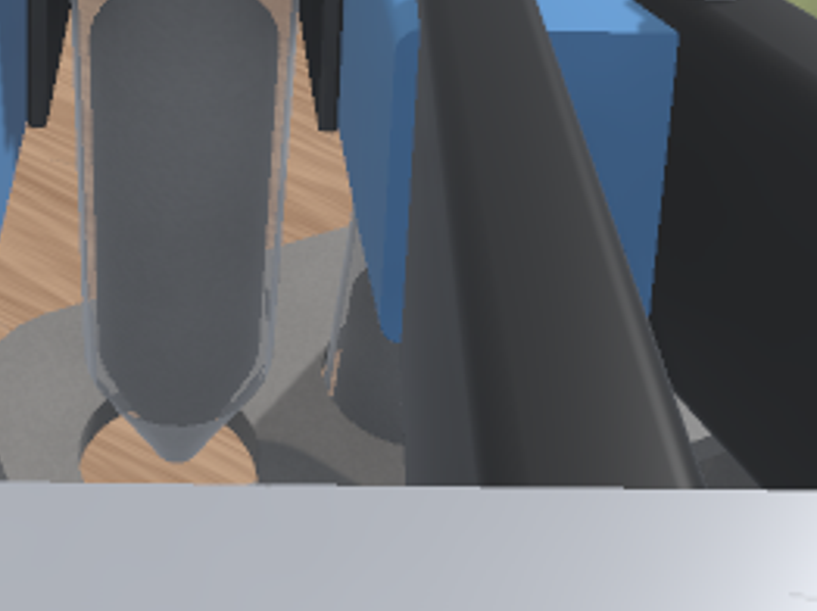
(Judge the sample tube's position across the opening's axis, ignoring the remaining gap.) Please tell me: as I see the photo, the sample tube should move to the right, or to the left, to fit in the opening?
To the left
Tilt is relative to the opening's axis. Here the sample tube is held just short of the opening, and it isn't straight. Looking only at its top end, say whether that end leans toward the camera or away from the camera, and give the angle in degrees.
Toward the camera, 4°
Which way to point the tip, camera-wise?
Toward the camera.
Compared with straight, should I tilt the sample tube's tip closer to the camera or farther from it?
Closer to the camera.
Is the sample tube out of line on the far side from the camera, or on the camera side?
On the camera side, 1.4 mm.
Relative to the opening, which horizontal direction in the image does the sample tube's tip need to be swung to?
Left
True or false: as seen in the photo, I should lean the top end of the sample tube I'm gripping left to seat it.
False
